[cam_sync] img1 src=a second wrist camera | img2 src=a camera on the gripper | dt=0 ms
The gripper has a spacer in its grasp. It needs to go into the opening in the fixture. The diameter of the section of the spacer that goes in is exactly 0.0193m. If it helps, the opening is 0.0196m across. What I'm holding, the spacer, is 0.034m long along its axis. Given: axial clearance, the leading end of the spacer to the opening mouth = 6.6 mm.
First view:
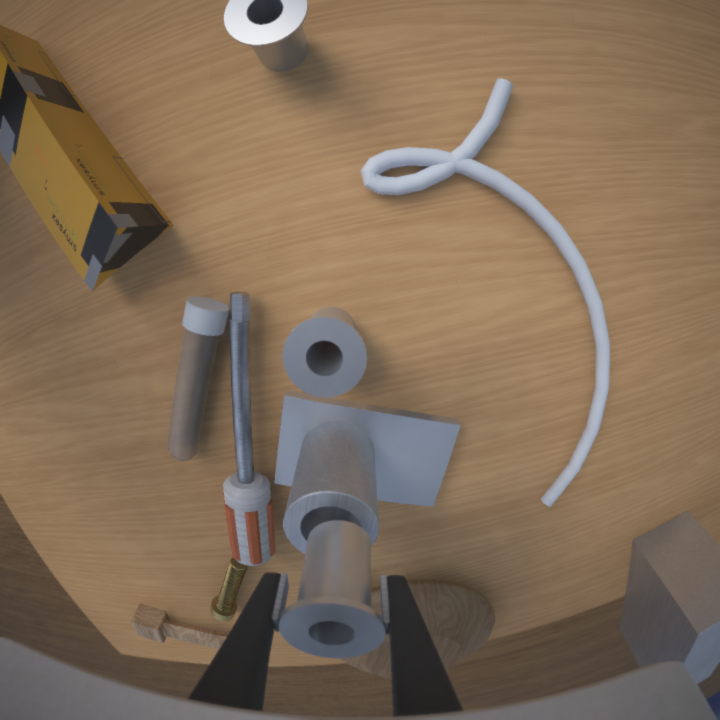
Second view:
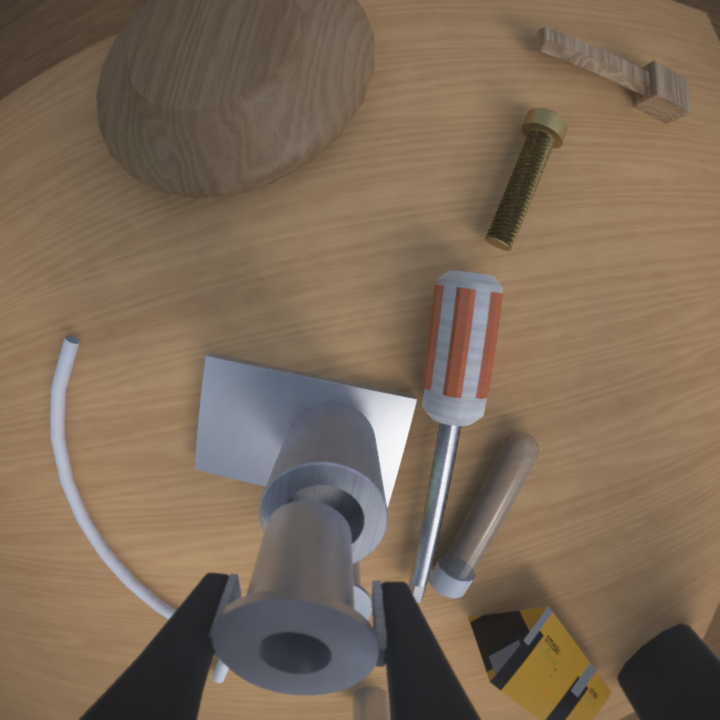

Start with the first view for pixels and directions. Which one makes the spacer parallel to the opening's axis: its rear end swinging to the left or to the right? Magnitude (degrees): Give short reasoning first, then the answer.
Tip at [339, 543]
30 mm back along its center line: [332, 622]
If it were straight, that would be at [334, 622]
The difference has a component of 2.0 px to the left
At about 4.02 px/mm, that's 2.0 / 4.02 = 0.5 mm
Its rear end leans asin(0.5 / 30) = 1° that way, so its tip points to the right
Answer: 1° right
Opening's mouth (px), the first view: [330, 529]
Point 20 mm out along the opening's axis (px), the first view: [326, 575]
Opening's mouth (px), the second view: [323, 520]
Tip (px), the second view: [308, 536]
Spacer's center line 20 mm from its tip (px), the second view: [300, 598]
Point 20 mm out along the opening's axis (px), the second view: [317, 575]
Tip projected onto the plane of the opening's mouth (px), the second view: [310, 520]
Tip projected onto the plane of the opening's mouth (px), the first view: [340, 529]
